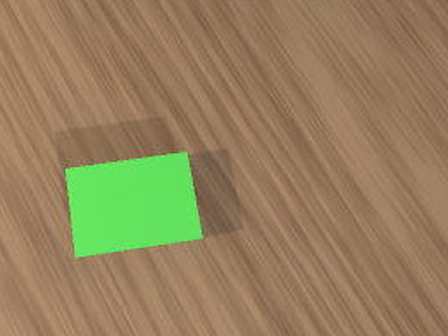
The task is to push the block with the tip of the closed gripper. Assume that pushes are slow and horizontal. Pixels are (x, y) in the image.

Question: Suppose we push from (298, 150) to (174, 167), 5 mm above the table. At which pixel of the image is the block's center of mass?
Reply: (132, 205)

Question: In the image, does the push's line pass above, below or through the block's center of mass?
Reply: Above it

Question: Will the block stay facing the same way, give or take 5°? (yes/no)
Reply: no
